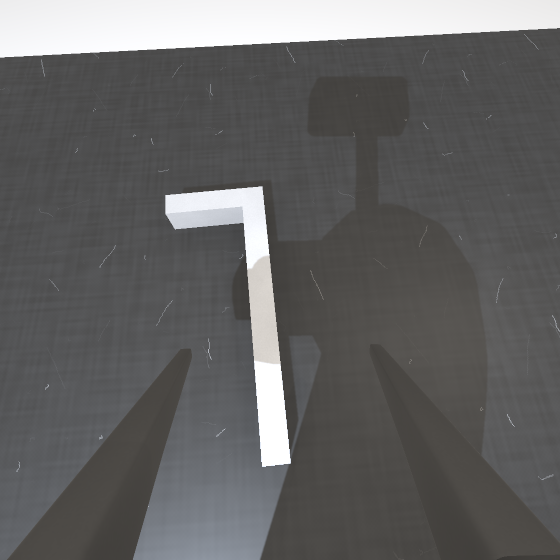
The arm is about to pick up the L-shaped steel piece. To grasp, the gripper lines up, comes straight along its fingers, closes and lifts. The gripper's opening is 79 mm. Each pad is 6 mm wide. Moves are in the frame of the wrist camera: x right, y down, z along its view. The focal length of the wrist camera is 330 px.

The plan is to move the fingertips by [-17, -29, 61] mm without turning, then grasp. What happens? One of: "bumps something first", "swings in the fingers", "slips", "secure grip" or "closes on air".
secure grip
